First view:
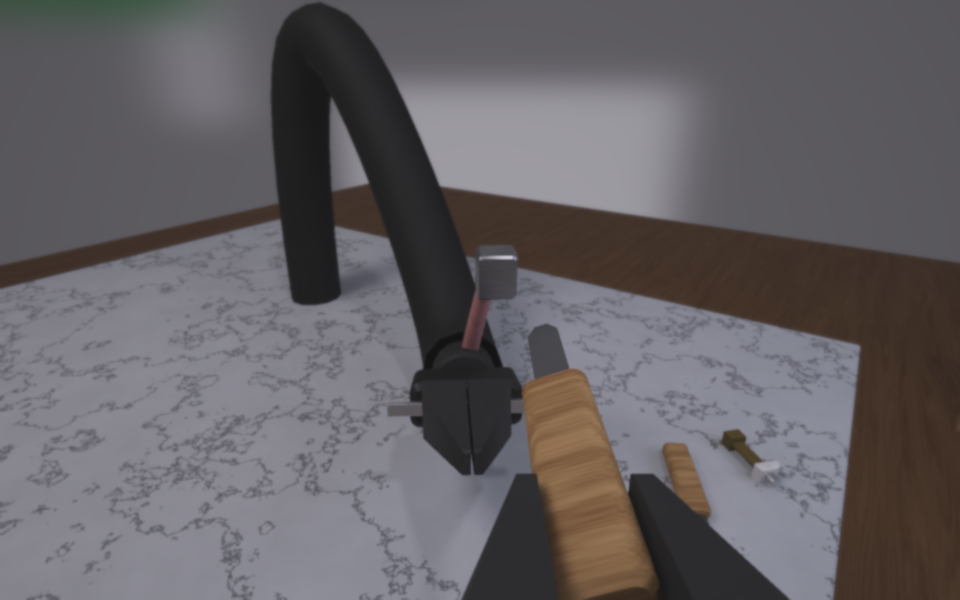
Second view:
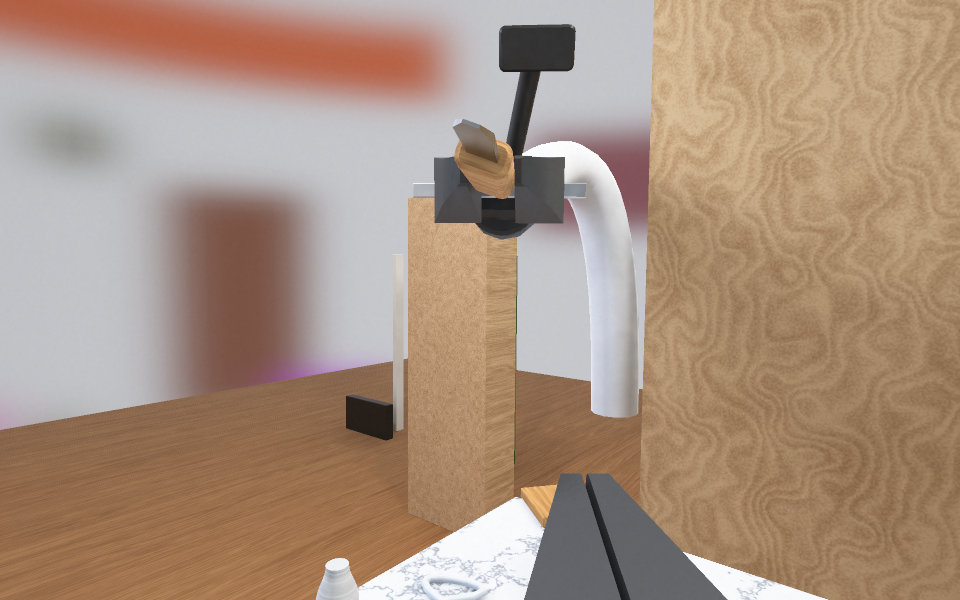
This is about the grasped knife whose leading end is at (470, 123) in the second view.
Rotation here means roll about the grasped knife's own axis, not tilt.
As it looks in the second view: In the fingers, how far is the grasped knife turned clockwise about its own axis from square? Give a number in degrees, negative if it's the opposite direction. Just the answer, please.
19.4
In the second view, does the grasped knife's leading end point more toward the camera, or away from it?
Toward
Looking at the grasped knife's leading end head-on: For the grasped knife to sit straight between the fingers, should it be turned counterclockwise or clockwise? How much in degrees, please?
Counterclockwise, 19.4°
